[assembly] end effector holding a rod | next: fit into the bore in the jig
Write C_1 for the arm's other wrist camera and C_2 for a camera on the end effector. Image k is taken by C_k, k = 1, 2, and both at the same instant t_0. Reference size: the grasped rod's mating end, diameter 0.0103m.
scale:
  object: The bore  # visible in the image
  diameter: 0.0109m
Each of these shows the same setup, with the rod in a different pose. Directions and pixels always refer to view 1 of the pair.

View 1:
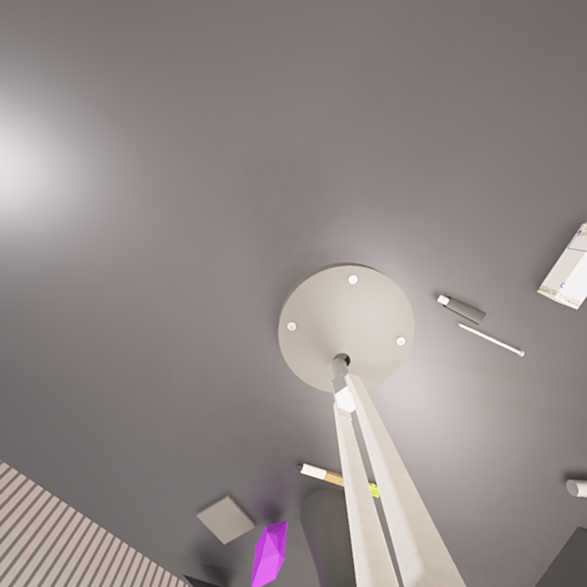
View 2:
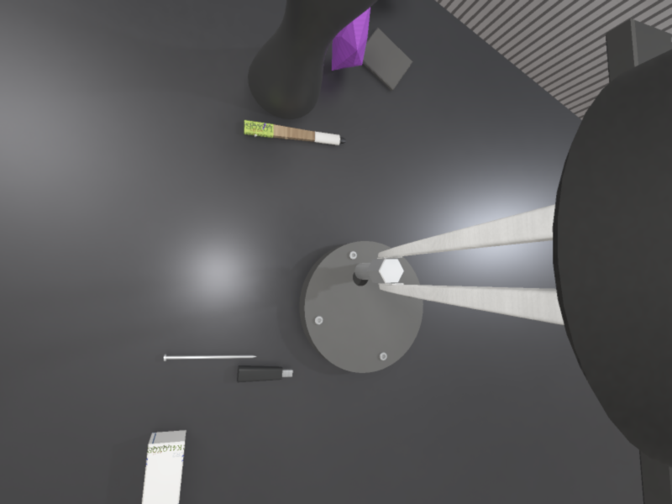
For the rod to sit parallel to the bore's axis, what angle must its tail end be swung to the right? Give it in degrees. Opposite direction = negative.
-0.3
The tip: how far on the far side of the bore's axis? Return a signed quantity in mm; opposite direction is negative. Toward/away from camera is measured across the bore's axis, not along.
2
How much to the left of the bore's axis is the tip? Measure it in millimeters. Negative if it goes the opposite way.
3
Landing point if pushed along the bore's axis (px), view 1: (337, 365)
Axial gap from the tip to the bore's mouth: 0 mm

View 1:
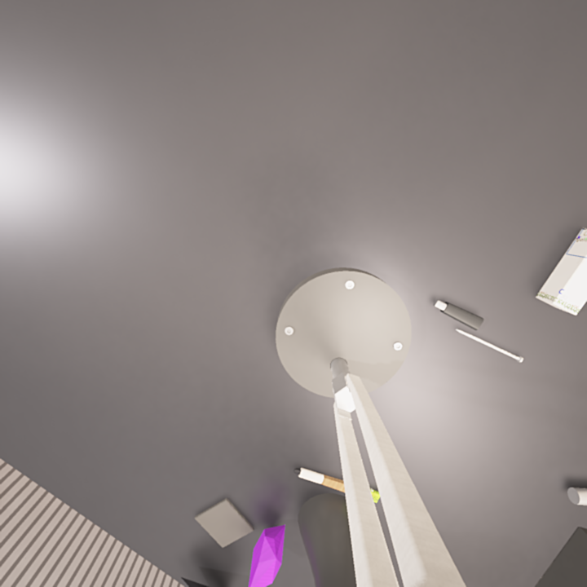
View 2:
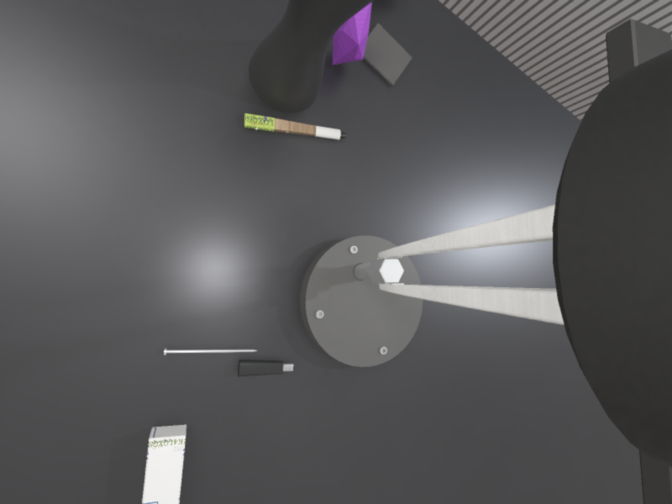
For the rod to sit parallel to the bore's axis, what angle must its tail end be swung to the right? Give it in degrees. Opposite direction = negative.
0.2
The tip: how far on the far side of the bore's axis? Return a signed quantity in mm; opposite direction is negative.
0
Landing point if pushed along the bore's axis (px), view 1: (338, 365)
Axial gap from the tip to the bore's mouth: 0 mm

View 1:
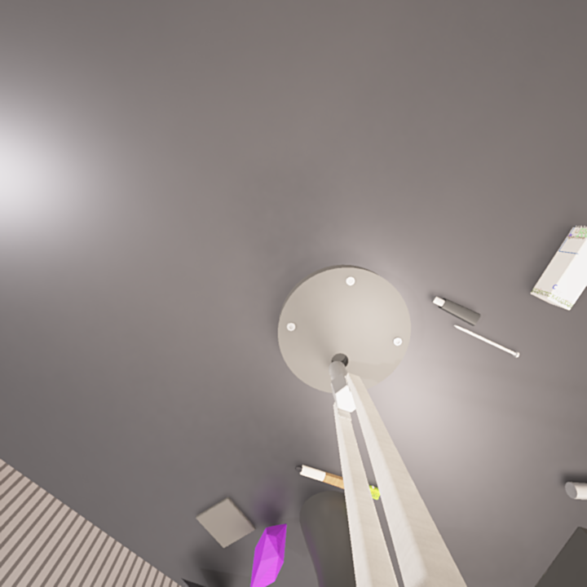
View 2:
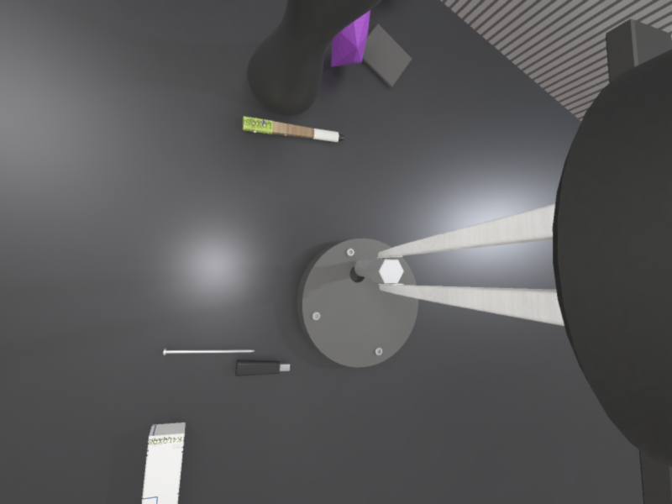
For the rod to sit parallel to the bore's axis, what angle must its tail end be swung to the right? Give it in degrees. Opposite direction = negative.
-2.1
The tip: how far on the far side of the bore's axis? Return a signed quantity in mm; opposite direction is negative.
2
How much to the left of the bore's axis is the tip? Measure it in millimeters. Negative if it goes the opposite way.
3
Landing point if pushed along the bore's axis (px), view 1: (335, 365)
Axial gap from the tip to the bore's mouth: 4 mm

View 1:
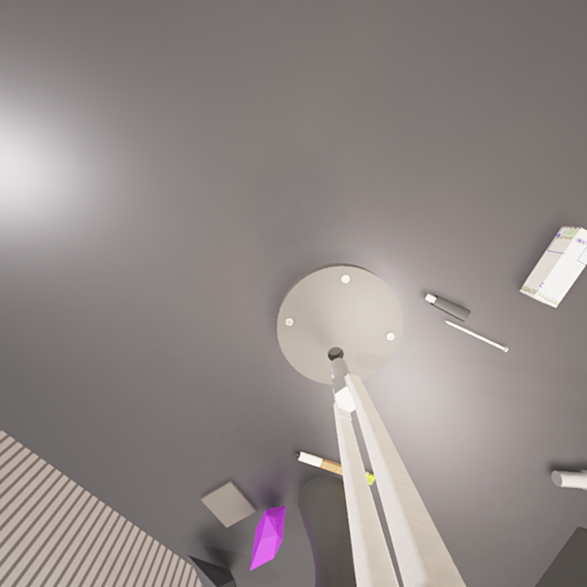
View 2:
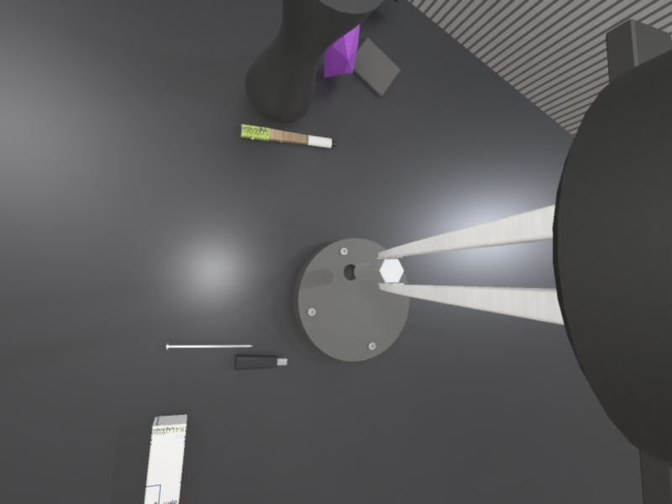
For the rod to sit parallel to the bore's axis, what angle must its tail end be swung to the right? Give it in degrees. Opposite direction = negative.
0.0
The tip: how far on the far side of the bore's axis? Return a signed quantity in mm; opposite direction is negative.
0
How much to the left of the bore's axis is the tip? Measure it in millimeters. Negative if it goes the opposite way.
0
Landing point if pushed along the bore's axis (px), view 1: (335, 354)
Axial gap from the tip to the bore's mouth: 16 mm

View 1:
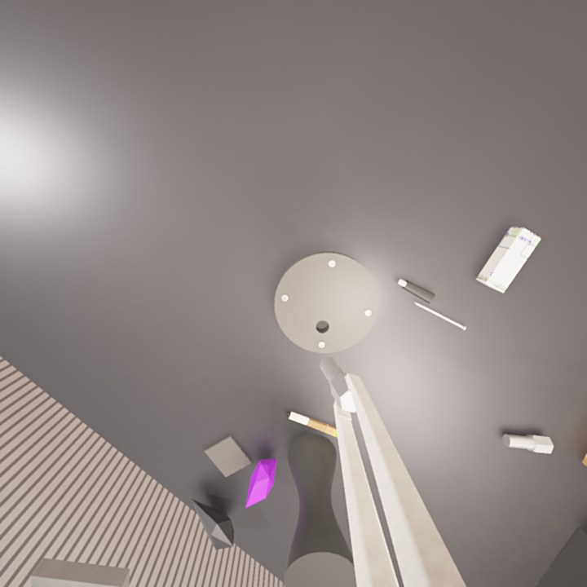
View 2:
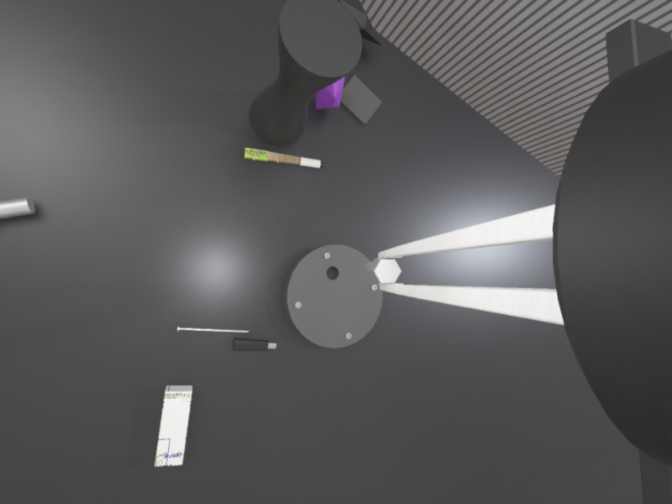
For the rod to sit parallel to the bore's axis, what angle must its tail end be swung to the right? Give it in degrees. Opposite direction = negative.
-13.1
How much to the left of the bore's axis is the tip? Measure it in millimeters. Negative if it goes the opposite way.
2
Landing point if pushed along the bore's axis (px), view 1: (319, 327)
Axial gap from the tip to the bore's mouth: 64 mm

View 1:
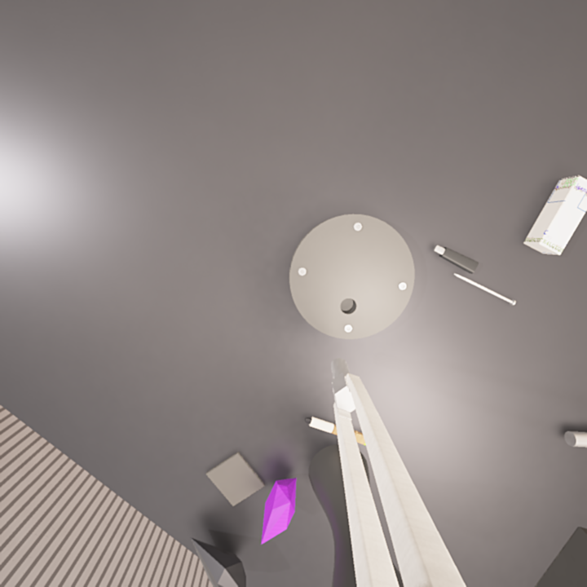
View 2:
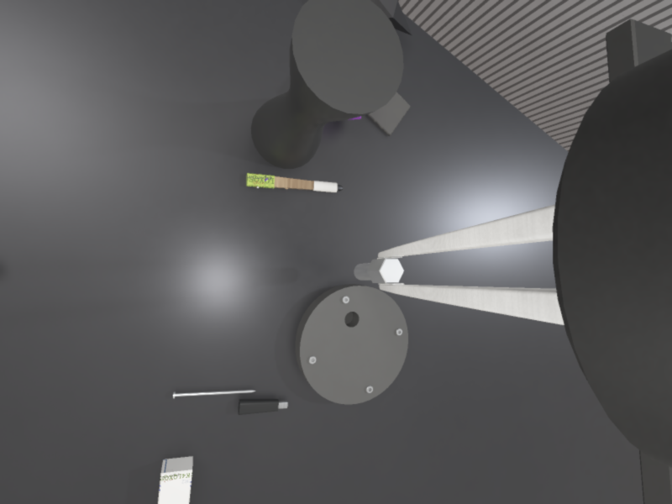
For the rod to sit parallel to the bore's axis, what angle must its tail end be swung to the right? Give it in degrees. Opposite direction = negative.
2.3
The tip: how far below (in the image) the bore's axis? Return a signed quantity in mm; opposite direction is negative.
33
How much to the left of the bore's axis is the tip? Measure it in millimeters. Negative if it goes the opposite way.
9
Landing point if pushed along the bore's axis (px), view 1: (333, 354)
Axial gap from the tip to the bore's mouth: 20 mm
